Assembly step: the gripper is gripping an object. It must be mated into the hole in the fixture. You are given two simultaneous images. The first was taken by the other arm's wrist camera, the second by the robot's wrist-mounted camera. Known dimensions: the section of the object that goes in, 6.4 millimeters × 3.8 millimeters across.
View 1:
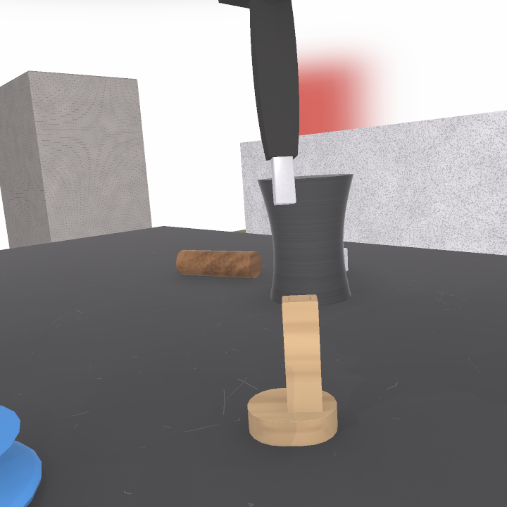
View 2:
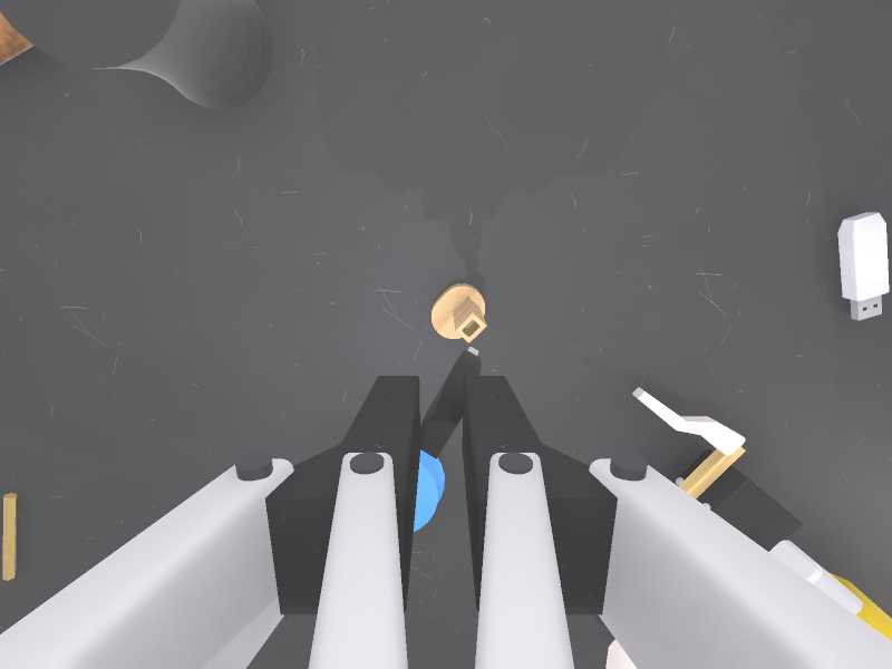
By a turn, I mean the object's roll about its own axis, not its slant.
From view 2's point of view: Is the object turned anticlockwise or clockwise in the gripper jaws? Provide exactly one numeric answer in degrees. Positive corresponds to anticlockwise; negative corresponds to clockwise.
-29
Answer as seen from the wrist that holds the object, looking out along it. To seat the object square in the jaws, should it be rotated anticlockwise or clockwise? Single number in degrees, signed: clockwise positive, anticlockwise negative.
-29
